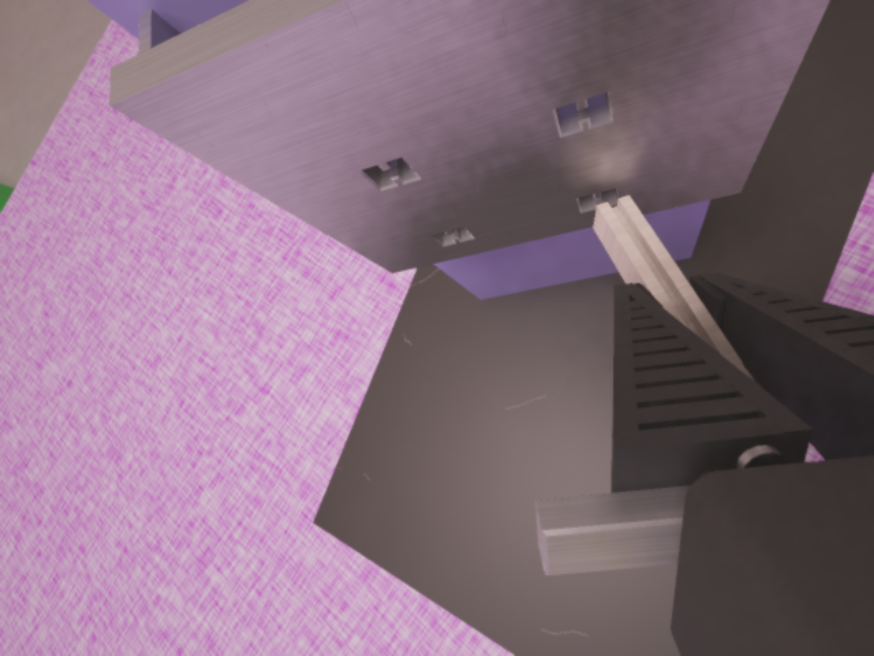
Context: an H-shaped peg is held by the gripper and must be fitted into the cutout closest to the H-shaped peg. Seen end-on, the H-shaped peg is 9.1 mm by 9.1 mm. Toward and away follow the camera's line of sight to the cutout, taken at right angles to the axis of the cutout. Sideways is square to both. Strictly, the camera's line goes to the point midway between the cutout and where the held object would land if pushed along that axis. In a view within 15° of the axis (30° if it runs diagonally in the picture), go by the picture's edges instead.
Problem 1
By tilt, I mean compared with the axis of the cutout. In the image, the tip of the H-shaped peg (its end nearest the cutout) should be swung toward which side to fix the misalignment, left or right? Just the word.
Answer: right
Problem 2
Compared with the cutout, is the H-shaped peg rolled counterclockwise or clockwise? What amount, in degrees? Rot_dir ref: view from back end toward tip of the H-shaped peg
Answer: Clockwise, 16.1 degrees
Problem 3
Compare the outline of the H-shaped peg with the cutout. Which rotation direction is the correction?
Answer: Counterclockwise
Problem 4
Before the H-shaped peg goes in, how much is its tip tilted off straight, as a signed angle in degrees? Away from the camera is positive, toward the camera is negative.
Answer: +15.2°
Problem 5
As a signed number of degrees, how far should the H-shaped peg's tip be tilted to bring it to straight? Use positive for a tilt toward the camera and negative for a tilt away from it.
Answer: +15.2°
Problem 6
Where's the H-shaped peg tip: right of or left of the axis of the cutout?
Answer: Right
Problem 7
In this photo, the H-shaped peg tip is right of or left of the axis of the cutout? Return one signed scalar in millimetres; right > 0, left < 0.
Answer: +2.6
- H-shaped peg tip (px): [610, 212]
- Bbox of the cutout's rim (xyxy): [578, 189, 617, 211]
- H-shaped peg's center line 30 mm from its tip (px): [664, 297]
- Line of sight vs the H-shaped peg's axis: 54.9 degrees
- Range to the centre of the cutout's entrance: 15.3 cm
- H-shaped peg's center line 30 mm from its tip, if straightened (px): [631, 317]
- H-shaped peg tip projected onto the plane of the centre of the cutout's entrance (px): [607, 196]
